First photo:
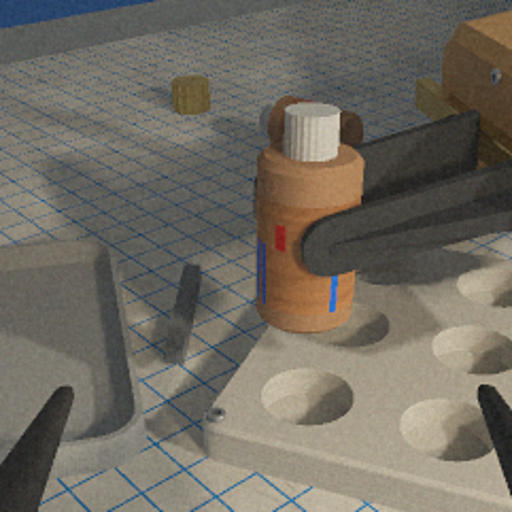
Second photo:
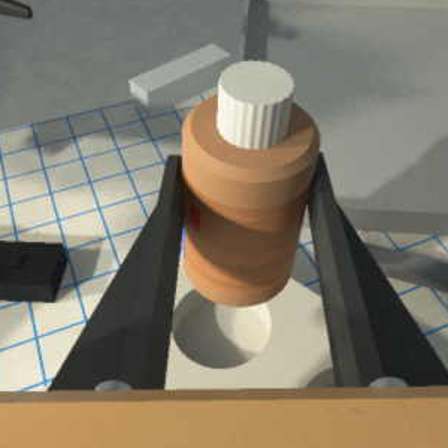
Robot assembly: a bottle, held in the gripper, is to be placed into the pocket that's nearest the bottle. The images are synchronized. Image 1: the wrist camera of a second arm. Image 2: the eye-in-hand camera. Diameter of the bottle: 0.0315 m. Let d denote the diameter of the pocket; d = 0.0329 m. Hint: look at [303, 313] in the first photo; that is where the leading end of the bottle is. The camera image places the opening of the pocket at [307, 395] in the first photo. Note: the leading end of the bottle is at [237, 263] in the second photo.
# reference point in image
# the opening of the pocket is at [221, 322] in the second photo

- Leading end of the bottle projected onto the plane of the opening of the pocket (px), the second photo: [236, 321]
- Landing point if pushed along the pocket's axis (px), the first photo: [301, 387]
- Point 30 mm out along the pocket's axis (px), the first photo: [310, 323]
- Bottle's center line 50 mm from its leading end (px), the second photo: [251, 134]
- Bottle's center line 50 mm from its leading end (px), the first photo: [310, 161]
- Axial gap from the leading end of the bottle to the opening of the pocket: 30.8 mm
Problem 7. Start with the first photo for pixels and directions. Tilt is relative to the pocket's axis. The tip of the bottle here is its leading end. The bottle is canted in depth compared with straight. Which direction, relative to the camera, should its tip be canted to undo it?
Away from the camera
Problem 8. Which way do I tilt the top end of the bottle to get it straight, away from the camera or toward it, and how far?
Toward the camera, 3.4 degrees
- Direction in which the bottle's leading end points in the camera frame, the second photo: [-0.05, 0.70, 0.71]
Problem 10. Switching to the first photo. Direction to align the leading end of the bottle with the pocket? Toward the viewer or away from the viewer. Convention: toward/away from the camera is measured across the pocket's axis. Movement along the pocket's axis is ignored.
Toward
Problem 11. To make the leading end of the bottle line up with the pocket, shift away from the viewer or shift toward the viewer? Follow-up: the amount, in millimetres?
Toward, 4.7 mm
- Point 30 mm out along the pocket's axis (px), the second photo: [220, 266]
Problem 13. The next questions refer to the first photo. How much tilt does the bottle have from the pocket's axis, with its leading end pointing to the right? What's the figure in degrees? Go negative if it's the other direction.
-0.6
